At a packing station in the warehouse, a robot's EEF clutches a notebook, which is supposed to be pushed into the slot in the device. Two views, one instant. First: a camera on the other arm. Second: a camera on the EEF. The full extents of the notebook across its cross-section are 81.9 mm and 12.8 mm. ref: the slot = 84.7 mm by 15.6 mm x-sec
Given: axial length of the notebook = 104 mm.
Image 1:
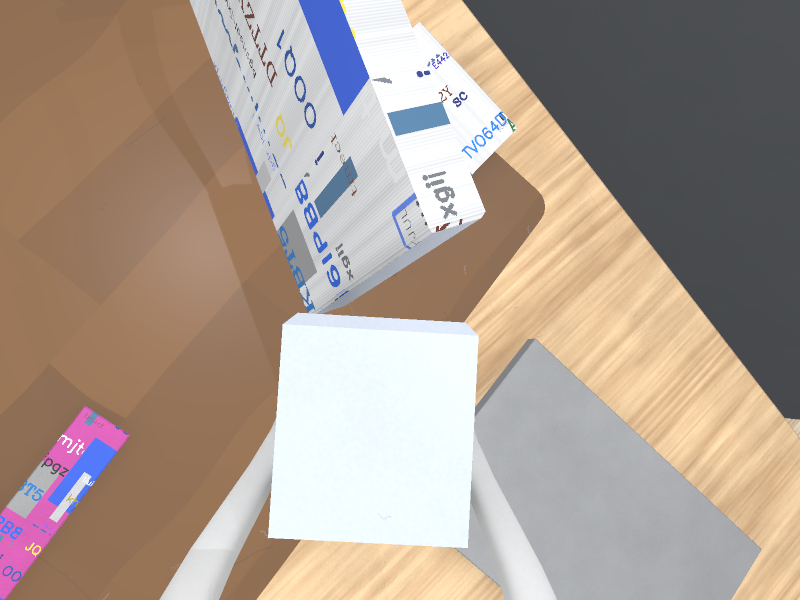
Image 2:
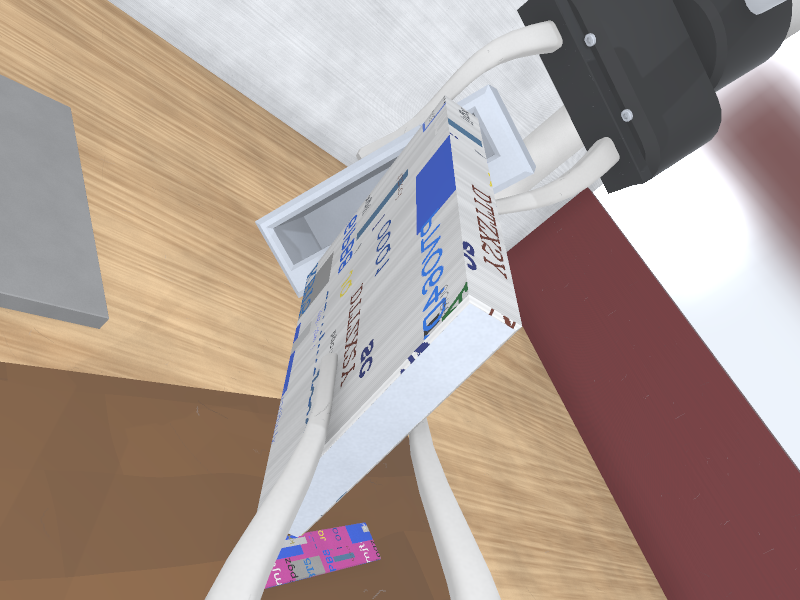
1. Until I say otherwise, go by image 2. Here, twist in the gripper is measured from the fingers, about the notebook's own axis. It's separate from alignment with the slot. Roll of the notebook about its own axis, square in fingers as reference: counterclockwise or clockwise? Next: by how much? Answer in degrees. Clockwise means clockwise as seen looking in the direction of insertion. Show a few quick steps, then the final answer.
Across its leading end, its midline runs from [372, 193] to [399, 210]
Square in the fingers, that would run from [369, 201] to [402, 203]
So it's rolled about 31° clockwise
Answer: clockwise, 31°
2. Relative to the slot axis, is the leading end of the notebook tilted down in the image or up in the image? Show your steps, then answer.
Leading end at [385, 202]
50 mm back along its center line: [380, 288]
If it were straight, that would be at [342, 223]
The difference has a component of 66.8 px down in the image
At about 3.61 px/mm, that's 66.8 / 3.61 = 18.5 mm
Its tail end leans asin(18.5 / 50) = 22° that way, so its leading end points up in the image
Answer: up
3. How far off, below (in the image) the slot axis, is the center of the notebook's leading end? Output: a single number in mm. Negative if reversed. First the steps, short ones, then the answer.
Leading end at [385, 202], slot at [377, 193]
Gap along the axis ≈ 11.0 mm
Pushed straight in, it lands at [393, 198]
Its miss has a component of 4.7 px down in the image
Scale that way ≈ 2.85 px/mm
Offset = 4.7 / 2.85 = 1.6 mm
Answer: +1.6
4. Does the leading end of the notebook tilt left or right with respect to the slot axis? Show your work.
Leading end at [385, 202]
50 mm back along its center line: [380, 288]
If it were straight, that would be at [342, 223]
The difference has a component of 33.1 px right
At about 3.55 px/mm, that's 33.1 / 3.55 = 9.3 mm
Its tail end leans asin(9.3 / 50) = 11° that way, so its leading end points left
Answer: left
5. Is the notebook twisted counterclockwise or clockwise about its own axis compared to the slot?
counterclockwise
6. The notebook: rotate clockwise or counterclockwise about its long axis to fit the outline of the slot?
clockwise
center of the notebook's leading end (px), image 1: [379, 277]
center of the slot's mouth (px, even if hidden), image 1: [394, 324]
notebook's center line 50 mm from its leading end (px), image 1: [305, 86]
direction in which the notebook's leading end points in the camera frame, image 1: [0.36, 0.93, -0.06]
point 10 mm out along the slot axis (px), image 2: [370, 196]
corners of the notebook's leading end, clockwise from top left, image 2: [446, 96], [474, 117], [336, 289], [310, 274]
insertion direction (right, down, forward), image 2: [0.21, -0.25, 0.94]
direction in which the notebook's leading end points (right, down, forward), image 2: [0.01, -0.60, 0.80]
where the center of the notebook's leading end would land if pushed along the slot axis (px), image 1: [376, 323]
